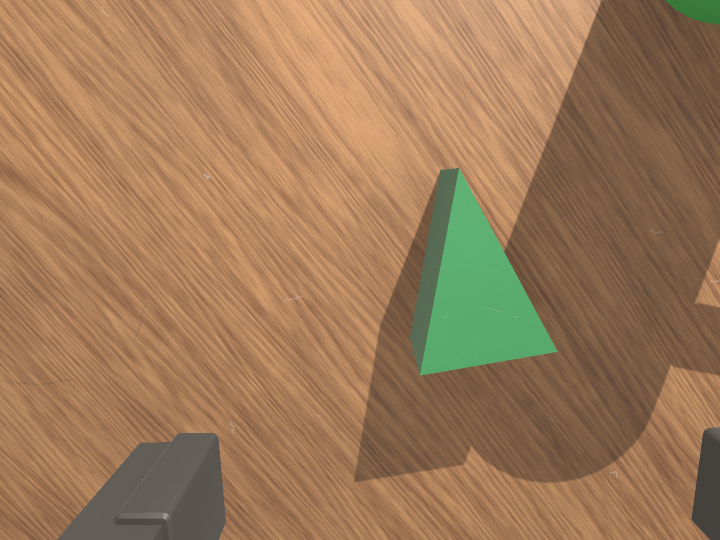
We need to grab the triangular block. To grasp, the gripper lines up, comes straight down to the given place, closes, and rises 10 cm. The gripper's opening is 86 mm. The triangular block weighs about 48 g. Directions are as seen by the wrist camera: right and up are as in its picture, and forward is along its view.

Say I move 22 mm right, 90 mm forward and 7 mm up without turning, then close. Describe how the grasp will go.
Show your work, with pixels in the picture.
Open fingertips: (350, 353) and (579, 350)
Their height above the table: 15 mm
Way in: clear.
The fingers overlap it by 22 mm from their tips.
Width at the pads: 44 mm
Once gripped, the pads press on it head-on.
Weight: about 48 g
Center of mass: (466, 288), 21 mm horizontally from the middle of where it's gripped
The pads can hold that.
Answer: It's held firmly, and lifts cleanly.
